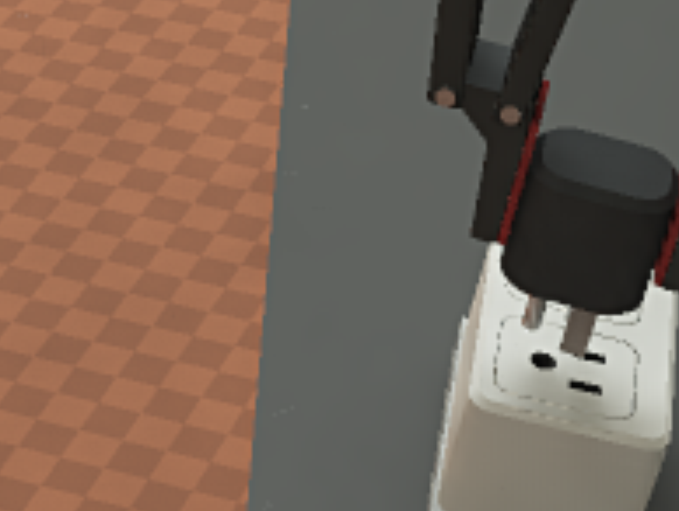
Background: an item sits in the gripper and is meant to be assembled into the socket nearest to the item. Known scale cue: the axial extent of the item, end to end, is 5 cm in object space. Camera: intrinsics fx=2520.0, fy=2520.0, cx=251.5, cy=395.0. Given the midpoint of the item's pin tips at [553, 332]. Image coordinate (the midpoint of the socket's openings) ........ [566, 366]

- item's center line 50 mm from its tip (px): [607, 163]
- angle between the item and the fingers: 0 degrees
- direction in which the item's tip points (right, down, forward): [-0.17, 0.76, 0.63]
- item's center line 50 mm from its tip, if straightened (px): [607, 163]
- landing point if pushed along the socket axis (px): [545, 359]

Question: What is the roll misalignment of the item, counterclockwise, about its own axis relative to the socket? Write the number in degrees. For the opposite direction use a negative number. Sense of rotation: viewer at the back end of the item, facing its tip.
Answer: -3
